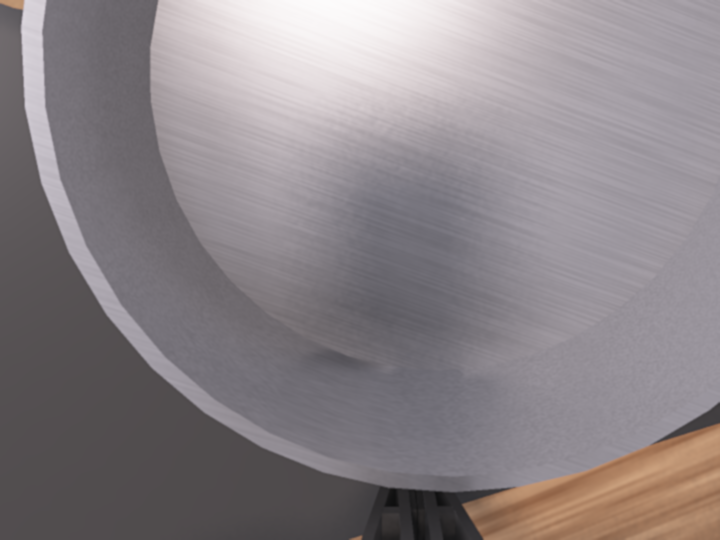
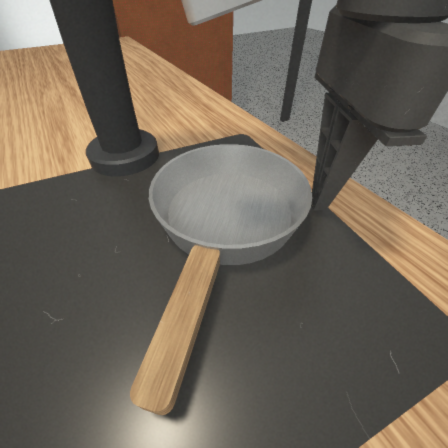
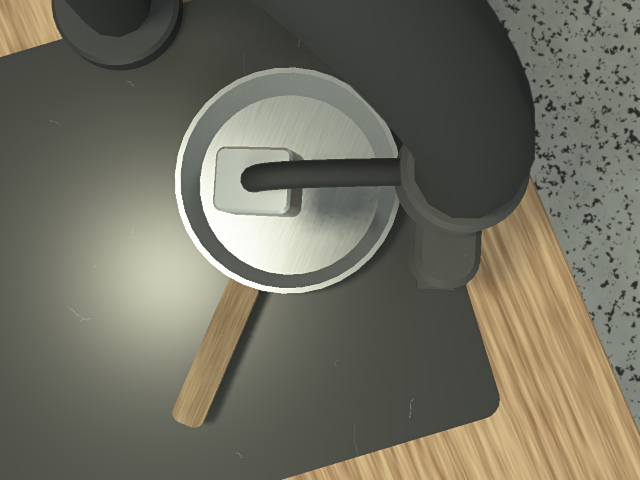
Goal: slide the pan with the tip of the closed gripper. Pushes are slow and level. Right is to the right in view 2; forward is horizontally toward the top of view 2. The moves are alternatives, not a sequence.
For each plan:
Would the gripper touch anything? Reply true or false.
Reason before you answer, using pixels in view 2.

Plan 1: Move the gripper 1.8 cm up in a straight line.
Path of the gripper's tip: (318, 206) to (323, 193)
Height above the table: 0.5 cm to 2.4 cm
Nothing is in the way.
Answer: false

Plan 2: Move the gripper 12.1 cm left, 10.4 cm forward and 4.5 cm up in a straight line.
Path of the gripper's tip: (318, 206) to (205, 120)
Height above the table: 0.5 cm to 5.1 cm
After 1.3 cm, a finger hits the pan at (306, 179).
Answer: true

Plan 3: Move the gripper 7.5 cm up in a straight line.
Path of the gripper's tip: (318, 206) to (342, 140)
Height above the table: 0.5 cm to 8.1 cm
Nothing is in the way.
Answer: false

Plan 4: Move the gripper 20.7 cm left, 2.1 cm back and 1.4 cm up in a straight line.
Path of the gripper's tip: (318, 206) to (110, 210)
Height above the table: 0.5 cm to 2.0 cm
After 0.9 cm, a finger hits the pan at (309, 185).
Answer: true

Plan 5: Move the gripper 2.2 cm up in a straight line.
Path of the gripper's tip: (318, 206) to (324, 190)
Height above the table: 0.5 cm to 2.8 cm
Nothing is in the way.
Answer: false
